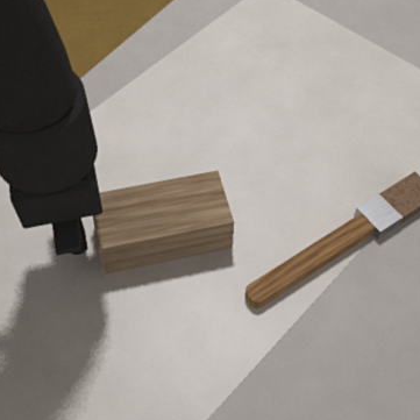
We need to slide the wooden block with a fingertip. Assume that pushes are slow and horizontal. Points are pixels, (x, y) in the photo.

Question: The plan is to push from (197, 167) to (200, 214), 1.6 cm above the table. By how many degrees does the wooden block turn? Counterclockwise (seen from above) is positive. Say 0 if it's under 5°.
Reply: -28
